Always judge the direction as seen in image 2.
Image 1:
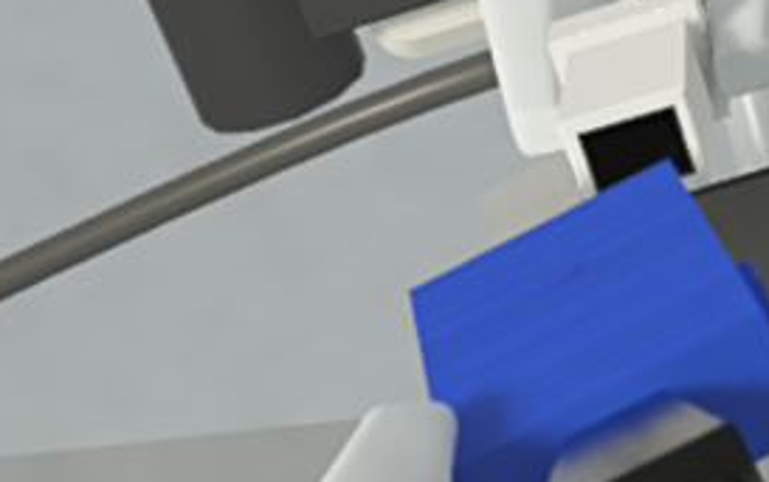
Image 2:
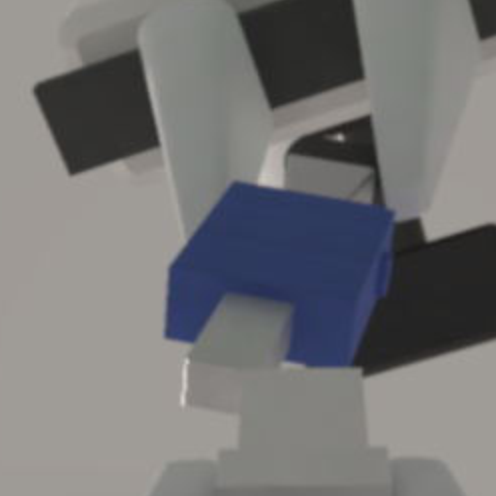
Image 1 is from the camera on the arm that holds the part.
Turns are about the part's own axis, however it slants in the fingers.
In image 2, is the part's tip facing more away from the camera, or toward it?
toward
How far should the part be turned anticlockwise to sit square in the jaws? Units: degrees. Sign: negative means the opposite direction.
25
